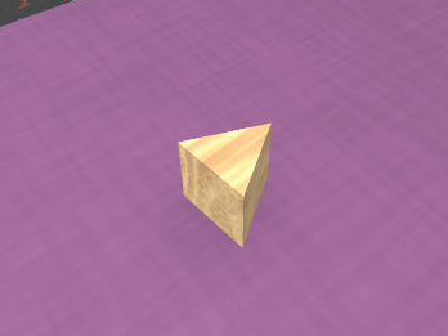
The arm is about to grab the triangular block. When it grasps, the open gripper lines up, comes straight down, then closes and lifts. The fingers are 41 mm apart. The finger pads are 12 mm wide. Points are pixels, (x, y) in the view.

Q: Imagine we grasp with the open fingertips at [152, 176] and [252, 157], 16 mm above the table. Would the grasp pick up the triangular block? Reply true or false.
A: false
